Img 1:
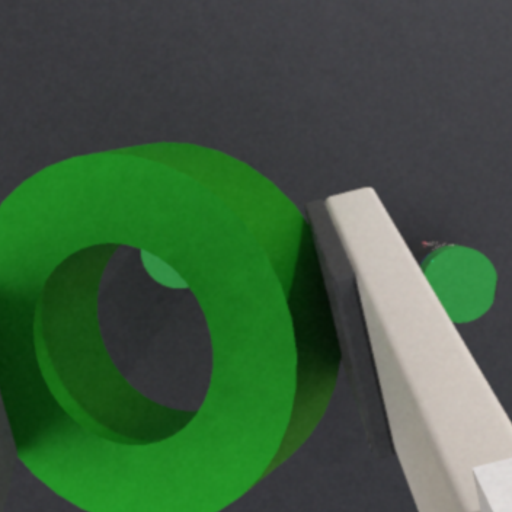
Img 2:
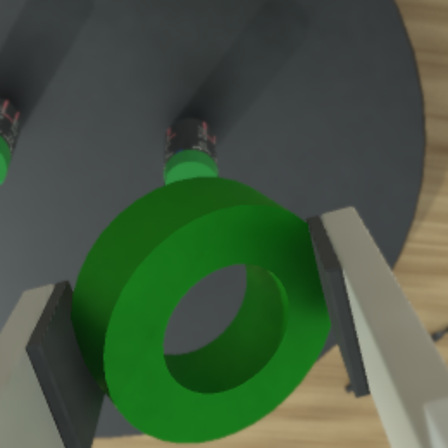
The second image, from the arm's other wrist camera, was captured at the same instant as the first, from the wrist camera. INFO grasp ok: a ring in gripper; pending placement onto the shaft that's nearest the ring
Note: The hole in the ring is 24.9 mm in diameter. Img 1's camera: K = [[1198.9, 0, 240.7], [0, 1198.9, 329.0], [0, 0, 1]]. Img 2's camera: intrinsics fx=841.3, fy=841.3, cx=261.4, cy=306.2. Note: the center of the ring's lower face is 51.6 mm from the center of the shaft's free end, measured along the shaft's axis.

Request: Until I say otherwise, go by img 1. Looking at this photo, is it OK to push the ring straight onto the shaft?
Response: No. Swing the ring's back end 27° right and 7° up in the image, pivoting on its leading end. Move the ring 5.9 mm up in the image. Then push it straight on.
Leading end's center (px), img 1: [178, 319]
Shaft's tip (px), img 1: [179, 250]
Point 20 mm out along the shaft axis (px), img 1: [175, 257]
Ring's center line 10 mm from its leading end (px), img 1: [140, 336]
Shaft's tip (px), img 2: [191, 186]
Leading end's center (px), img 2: [188, 294]
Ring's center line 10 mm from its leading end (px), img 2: [215, 318]
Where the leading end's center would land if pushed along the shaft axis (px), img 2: [185, 164]
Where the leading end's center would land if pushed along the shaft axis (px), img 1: [186, 284]

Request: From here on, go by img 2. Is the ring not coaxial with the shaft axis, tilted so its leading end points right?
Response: No

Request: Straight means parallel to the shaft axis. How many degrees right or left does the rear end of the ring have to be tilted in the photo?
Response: 27° left.

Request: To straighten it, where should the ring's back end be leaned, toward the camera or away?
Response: It should be leaned away from the camera.
